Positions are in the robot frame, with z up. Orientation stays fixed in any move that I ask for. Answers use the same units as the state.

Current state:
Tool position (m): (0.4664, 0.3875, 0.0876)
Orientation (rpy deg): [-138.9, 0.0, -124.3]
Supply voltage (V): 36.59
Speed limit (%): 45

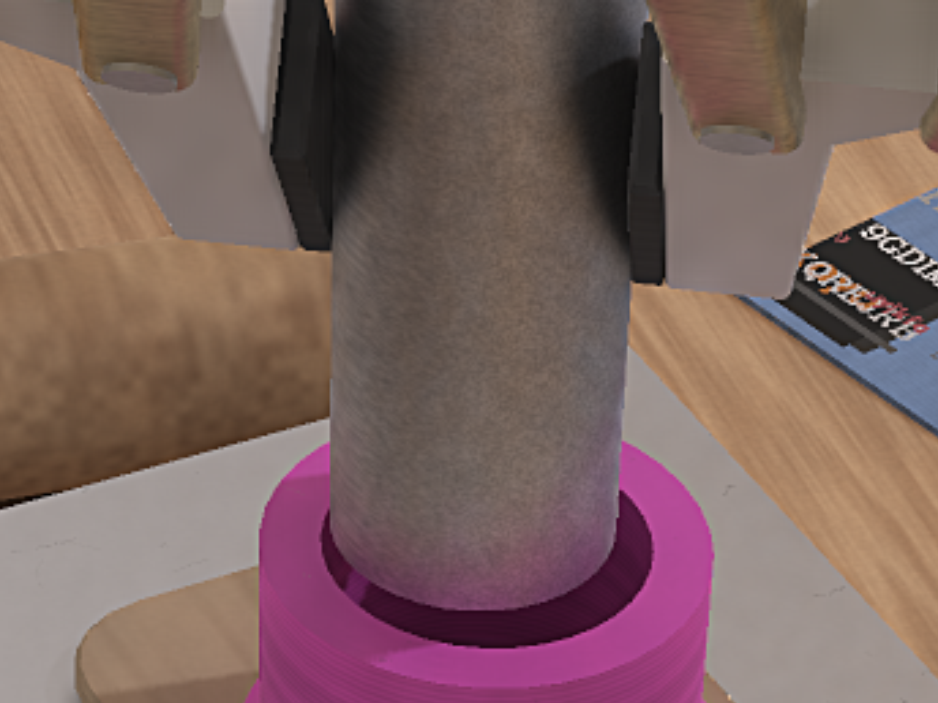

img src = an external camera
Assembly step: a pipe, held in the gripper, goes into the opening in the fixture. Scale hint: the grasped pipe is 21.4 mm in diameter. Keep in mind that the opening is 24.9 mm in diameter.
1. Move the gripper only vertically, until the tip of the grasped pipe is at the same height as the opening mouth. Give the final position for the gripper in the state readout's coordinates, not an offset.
(0.4664, 0.3875, 0.0856)
